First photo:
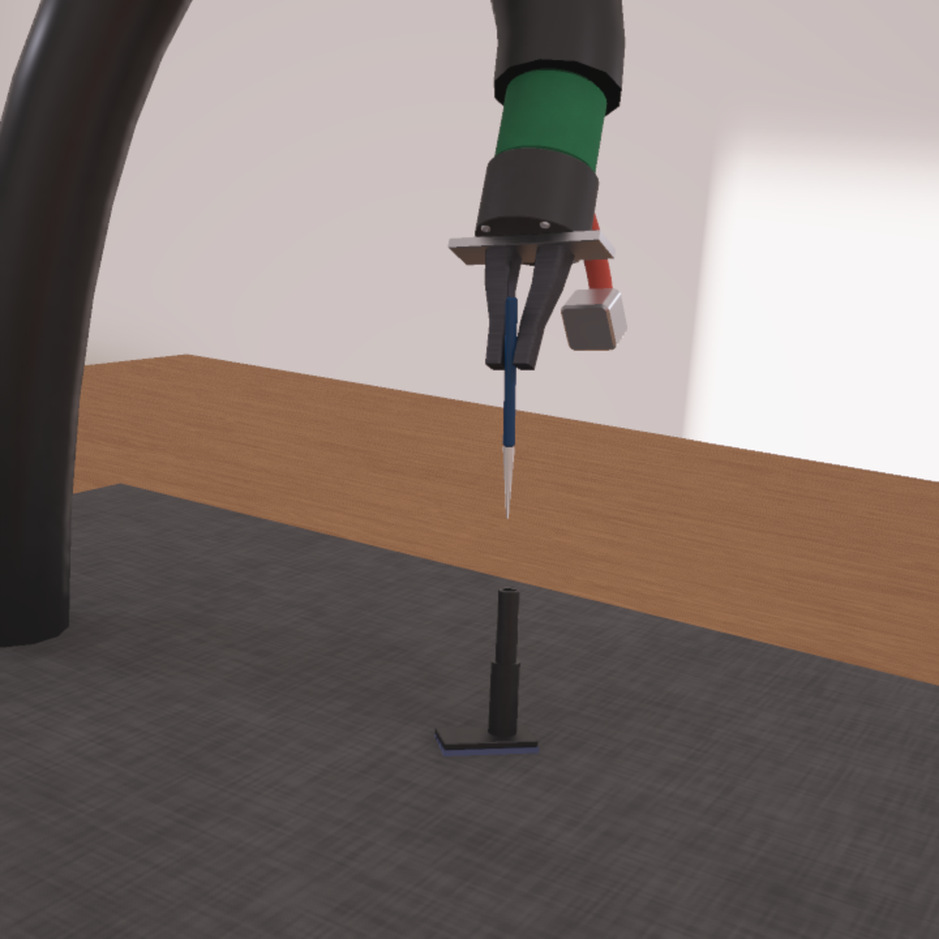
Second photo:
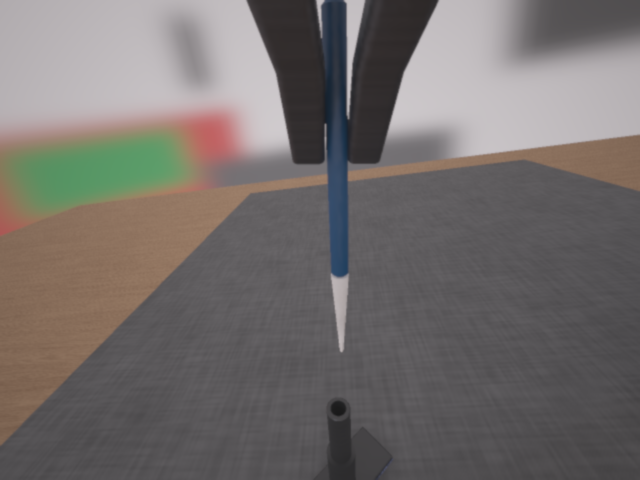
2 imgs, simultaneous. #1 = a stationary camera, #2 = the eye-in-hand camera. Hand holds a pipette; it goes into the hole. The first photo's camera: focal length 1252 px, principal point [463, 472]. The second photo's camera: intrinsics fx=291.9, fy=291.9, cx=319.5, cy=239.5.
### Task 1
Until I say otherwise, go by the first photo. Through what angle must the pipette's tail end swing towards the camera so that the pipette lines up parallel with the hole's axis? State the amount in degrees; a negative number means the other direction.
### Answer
-1

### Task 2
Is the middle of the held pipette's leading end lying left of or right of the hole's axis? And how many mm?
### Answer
Left, 2.9 mm

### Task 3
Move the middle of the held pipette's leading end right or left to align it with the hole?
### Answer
Right
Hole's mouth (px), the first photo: [509, 589]
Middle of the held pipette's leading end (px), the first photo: [507, 518]
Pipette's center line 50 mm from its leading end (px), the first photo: [509, 423]
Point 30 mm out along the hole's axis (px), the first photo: [512, 534]
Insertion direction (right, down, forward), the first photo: [-0.04, 0.99, 0.12]
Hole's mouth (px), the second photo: [338, 408]
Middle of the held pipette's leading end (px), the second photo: [341, 350]
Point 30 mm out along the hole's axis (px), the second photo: [335, 366]
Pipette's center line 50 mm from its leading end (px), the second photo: [339, 244]
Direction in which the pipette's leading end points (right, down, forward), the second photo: [0.05, 0.89, 0.45]
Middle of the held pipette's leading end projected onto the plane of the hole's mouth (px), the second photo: [344, 406]
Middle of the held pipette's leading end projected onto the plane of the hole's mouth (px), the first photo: [503, 589]

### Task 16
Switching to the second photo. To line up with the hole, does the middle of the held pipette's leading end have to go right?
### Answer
No

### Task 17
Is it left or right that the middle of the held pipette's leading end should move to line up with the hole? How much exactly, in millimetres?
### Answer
Left, 2.8 mm
